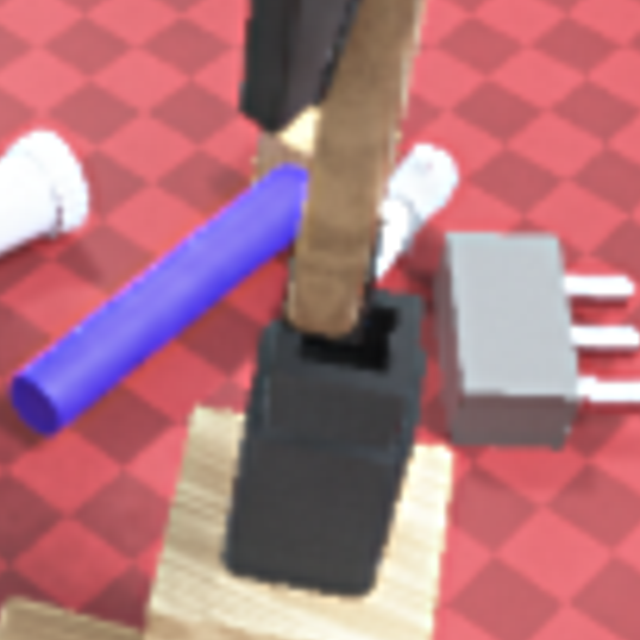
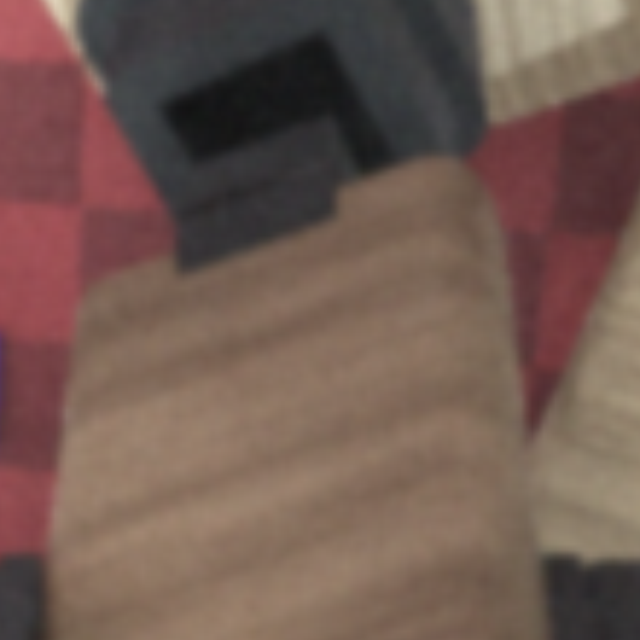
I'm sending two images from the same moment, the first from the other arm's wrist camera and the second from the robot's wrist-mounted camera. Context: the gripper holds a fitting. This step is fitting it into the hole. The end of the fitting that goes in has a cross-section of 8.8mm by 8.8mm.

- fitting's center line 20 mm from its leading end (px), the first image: (353, 165)
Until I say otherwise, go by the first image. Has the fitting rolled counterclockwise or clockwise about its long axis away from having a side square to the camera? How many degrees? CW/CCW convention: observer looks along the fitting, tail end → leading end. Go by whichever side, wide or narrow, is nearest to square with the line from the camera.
4° clockwise
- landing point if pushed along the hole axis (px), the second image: (287, 190)
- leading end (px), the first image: (326, 310)
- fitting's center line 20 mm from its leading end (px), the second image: (287, 398)
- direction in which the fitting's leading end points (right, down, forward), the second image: [0.00, -0.53, 0.85]
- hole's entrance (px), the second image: (282, 141)
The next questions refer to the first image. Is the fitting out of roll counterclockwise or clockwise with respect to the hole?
clockwise
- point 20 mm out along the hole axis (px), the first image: (379, 192)
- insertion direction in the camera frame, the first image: [-0.04, 0.56, 0.83]
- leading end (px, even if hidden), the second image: (287, 205)
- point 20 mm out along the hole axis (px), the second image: (280, 321)
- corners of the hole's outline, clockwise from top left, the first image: (309, 293), (399, 308), (389, 374), (296, 358)
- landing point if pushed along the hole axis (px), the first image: (324, 321)
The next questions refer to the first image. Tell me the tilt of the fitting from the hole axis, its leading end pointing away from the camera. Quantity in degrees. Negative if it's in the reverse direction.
0
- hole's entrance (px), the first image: (348, 333)
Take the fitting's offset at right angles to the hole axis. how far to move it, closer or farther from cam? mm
closer, 1 mm
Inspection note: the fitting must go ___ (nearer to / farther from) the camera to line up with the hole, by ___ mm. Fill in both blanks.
Nearer to, 1 mm
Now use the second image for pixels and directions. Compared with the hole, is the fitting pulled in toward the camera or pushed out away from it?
Pushed out
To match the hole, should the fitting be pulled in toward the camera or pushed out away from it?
Pulled in
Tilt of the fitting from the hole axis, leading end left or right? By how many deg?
0°
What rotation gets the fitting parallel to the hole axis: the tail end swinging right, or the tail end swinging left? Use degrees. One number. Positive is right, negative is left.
0
